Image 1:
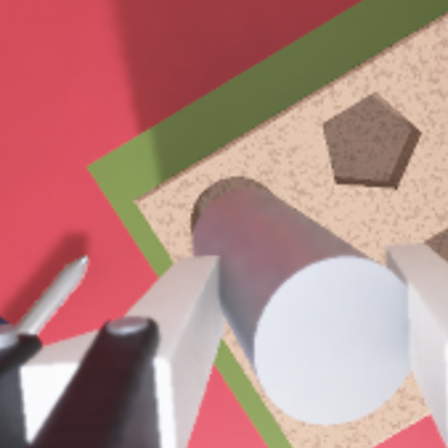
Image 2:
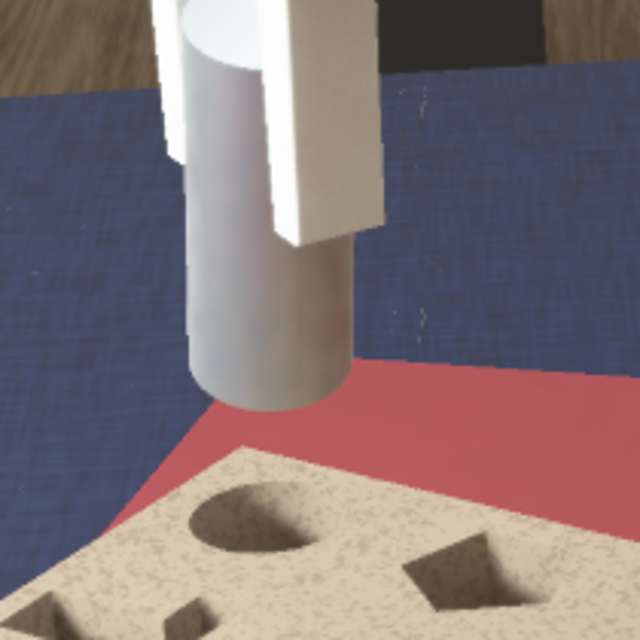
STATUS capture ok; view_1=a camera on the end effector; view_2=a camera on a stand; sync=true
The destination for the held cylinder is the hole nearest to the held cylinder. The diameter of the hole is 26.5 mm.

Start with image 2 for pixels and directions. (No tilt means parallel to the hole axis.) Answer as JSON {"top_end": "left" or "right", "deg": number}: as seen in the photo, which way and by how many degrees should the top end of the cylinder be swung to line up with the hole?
{"top_end": "left", "deg": 4}
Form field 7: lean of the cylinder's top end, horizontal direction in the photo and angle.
Right, 4°
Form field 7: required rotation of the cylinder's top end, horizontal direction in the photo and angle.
Left, 4°
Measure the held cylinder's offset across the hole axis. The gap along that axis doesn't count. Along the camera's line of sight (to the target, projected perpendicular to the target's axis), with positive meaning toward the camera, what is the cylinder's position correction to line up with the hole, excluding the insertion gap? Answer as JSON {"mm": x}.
{"mm": -4}
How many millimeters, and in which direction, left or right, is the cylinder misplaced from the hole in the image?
2 mm, right
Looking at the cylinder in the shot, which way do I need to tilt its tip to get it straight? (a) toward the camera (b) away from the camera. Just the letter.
a
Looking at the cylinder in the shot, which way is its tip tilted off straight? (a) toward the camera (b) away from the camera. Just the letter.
b
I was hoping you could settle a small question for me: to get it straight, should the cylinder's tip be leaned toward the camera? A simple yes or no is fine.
Yes
